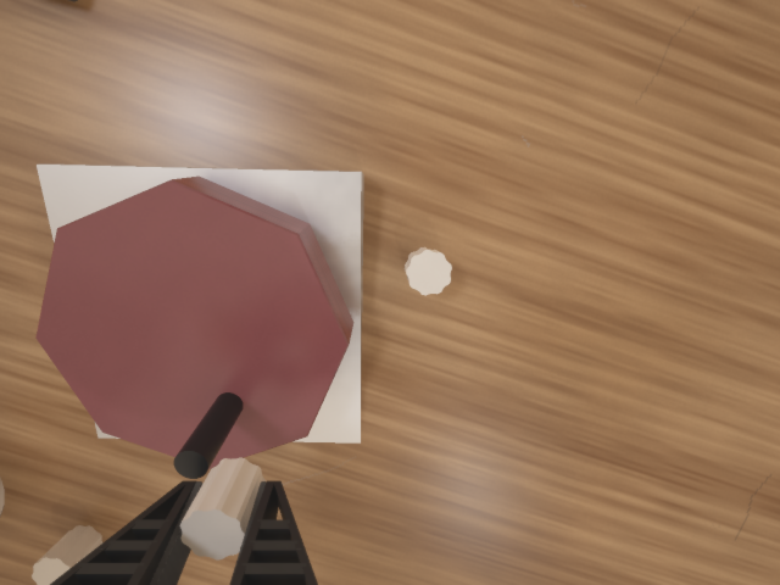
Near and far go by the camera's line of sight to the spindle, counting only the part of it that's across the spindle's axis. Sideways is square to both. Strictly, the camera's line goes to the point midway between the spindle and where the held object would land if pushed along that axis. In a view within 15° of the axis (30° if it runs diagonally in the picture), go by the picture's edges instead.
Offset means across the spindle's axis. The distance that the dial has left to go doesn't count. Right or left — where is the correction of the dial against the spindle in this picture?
Left

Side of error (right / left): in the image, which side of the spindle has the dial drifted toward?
Right

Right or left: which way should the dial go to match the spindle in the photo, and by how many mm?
Left, 12.0 mm
